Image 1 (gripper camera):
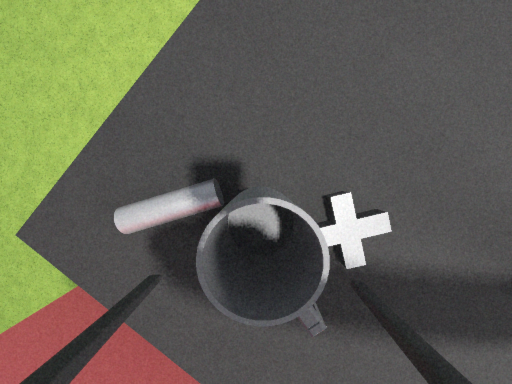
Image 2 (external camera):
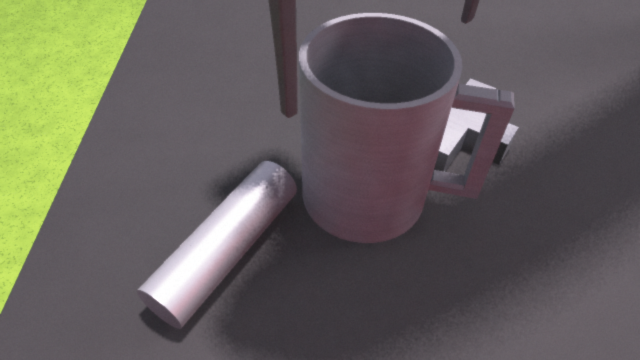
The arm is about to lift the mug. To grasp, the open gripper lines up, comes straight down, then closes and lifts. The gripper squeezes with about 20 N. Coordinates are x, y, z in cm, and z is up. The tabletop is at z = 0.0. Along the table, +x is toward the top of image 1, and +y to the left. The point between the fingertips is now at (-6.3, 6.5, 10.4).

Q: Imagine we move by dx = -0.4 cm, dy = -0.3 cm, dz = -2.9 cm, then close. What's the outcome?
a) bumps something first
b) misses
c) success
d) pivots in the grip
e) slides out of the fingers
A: c

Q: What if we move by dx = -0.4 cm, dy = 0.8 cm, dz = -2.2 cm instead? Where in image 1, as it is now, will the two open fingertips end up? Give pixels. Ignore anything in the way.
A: (165, 266) and (324, 271)

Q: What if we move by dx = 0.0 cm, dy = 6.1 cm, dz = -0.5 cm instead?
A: (62, 272) and (242, 278)

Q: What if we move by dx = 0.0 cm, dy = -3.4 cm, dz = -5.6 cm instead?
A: (233, 243) and (360, 247)

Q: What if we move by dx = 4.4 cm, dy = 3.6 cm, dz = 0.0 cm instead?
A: (91, 199) and (286, 204)

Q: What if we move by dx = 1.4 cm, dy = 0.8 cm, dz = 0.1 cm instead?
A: (145, 254) and (338, 260)

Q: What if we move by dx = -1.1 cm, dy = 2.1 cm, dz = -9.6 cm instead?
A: (185, 241) and (287, 243)
